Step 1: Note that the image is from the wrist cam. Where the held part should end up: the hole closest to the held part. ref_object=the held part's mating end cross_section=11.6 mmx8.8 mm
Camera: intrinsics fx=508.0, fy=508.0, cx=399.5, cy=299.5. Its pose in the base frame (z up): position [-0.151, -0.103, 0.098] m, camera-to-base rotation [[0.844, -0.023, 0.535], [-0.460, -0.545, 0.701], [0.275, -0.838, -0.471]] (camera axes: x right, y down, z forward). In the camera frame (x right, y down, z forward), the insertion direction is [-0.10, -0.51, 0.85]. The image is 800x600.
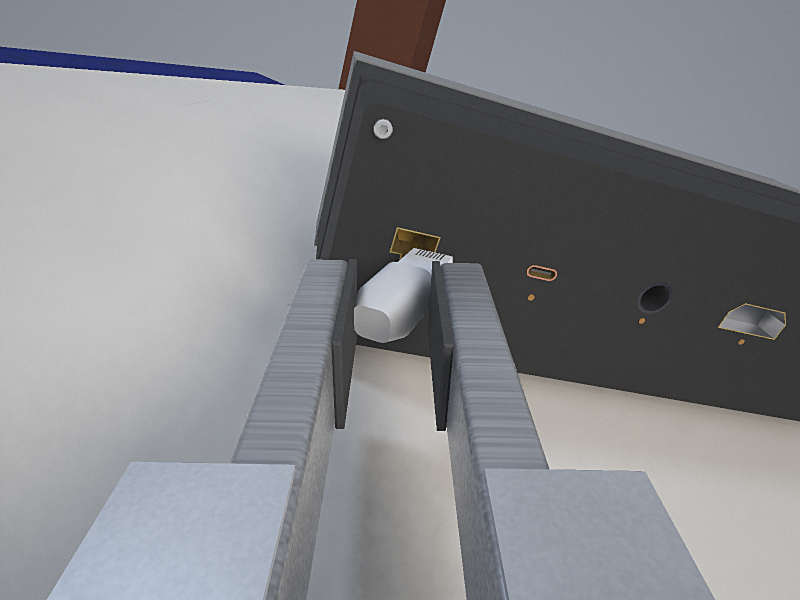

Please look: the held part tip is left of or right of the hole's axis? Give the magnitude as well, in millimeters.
right, 3.2 mm

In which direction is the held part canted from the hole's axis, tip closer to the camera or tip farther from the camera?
farther

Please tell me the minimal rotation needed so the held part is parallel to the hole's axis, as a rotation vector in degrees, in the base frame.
[-7, 3, 31]

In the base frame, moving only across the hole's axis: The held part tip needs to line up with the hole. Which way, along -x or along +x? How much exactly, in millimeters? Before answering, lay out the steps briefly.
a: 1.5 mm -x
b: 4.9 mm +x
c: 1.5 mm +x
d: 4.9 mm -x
Move right ≈ -3.2 mm, along [0.77, -0.32, 0.55]
Move farther from the camera ≈ -4.7 mm, along [0.51, -0.21, -0.84]
x: -3.2 × 0.77 + -4.7 × 0.51 = -4.9 mm
Final answer: d

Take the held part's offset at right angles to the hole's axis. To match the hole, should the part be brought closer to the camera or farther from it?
Closer

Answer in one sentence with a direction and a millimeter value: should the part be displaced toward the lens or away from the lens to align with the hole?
It should be displaced 4.7 mm toward the lens.

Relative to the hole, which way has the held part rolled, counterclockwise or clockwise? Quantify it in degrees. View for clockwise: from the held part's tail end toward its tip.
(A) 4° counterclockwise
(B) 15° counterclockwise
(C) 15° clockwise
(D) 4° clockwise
B

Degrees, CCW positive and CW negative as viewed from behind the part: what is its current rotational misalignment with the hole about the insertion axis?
15°

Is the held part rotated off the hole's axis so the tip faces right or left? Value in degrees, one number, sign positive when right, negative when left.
30

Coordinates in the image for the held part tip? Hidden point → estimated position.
[432, 262]

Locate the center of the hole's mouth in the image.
[415, 244]

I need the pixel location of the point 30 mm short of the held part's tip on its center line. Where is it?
[382, 313]

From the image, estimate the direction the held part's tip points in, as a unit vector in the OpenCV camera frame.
[0.44, -0.45, 0.78]

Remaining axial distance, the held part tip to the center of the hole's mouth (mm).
4.7 mm

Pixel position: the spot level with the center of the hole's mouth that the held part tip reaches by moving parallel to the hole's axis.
[430, 255]
